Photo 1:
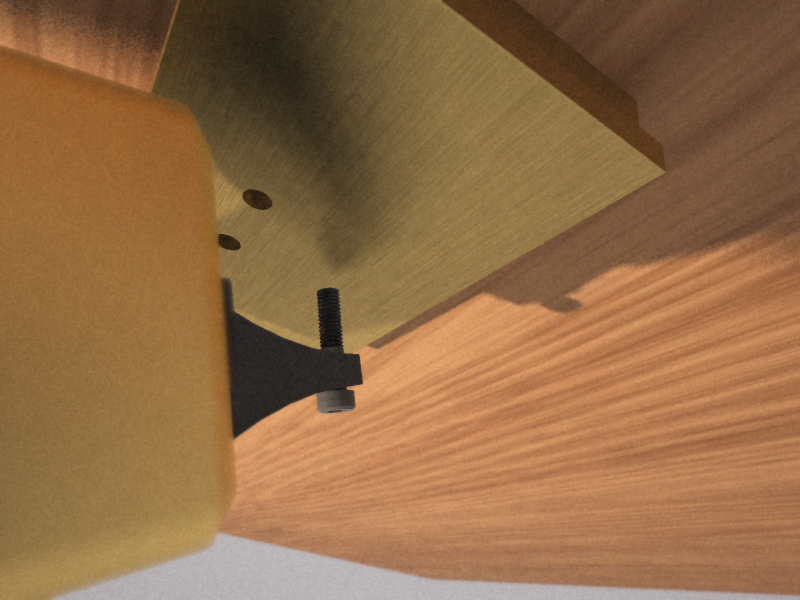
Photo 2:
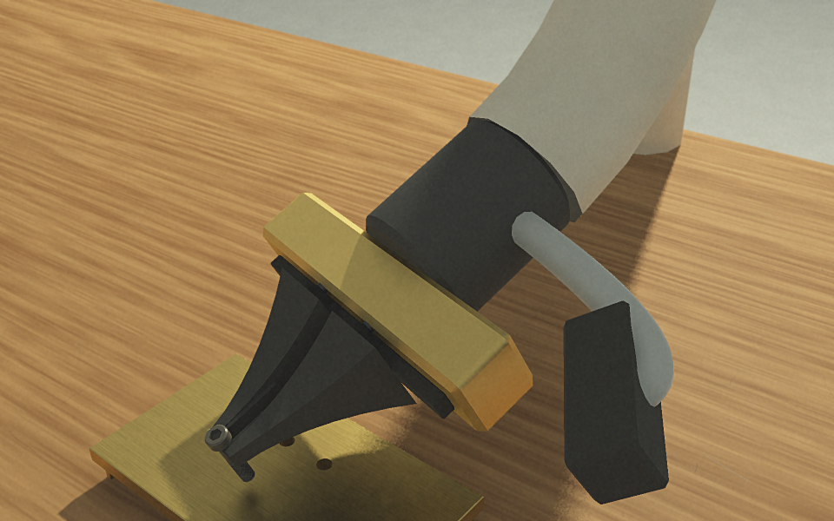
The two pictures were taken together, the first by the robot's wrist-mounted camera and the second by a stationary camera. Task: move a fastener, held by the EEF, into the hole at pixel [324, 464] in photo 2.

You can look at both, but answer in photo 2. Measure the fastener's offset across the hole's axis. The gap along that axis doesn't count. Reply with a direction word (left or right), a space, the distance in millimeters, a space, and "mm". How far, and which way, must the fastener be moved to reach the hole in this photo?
right 30.5 mm

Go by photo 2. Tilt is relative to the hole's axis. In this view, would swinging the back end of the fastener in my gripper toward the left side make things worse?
Yes

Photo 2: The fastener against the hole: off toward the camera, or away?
toward the camera

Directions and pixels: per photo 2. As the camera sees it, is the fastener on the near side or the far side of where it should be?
the near side

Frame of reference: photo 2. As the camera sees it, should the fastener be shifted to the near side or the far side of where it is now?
the far side

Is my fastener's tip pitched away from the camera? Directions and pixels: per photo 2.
Yes.

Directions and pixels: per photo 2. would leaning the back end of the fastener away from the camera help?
yes
